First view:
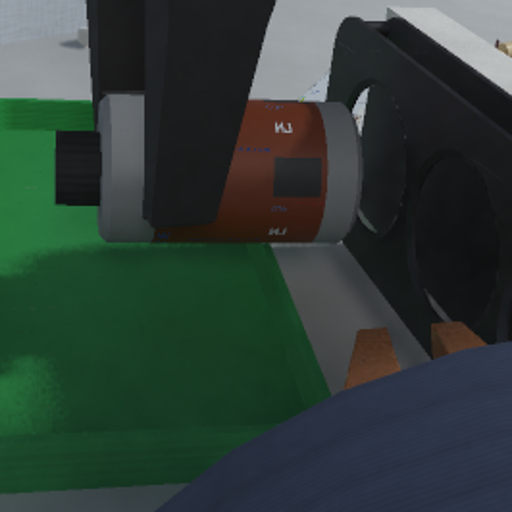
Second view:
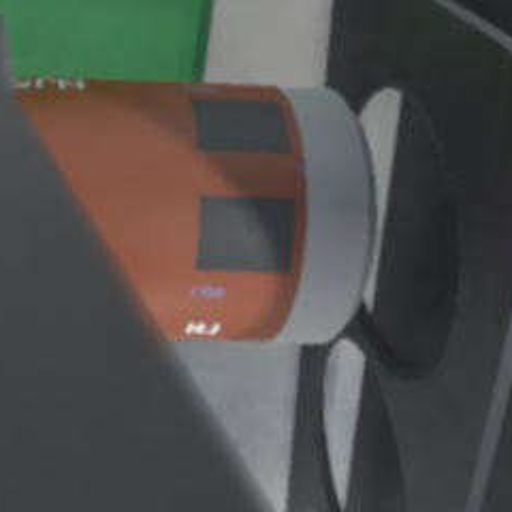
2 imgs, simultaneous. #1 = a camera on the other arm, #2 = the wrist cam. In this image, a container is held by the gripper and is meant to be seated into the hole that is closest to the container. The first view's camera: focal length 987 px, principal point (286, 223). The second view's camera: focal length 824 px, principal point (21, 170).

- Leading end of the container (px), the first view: (343, 172)
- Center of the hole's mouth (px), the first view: (369, 159)
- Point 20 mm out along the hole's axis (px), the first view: (306, 161)
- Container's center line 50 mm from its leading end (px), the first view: (173, 169)
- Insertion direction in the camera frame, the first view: [0.94, -0.05, 0.34]
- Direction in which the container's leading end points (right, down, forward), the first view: [0.97, 0.00, 0.24]
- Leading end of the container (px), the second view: (326, 215)
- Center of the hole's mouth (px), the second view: (385, 226)
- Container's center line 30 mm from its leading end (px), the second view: (143, 208)
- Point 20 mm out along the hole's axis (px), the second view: (258, 235)
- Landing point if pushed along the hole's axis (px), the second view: (375, 211)
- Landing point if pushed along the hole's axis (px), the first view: (367, 172)
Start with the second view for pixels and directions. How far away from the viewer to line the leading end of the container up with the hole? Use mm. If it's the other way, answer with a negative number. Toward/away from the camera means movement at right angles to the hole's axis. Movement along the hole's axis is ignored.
-3.5
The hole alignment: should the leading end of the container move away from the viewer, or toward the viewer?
Toward
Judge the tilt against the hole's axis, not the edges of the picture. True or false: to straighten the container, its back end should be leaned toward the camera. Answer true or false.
false
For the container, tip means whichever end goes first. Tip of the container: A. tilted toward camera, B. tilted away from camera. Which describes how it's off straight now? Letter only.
B
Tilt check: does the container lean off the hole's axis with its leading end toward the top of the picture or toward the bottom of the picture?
Down
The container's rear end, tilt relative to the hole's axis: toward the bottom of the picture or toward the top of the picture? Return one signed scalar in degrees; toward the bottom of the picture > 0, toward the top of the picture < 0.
-6
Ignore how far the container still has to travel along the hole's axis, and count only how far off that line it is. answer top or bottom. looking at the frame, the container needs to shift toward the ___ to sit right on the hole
bottom
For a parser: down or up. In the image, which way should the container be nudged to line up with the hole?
down
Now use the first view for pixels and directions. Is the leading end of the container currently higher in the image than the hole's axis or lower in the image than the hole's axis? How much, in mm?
Lower, 3.8 mm
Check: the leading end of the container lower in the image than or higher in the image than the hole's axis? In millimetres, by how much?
Lower, 3.8 mm
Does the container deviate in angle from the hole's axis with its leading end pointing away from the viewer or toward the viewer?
Toward
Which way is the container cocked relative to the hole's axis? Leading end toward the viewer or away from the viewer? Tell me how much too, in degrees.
Toward, 6°
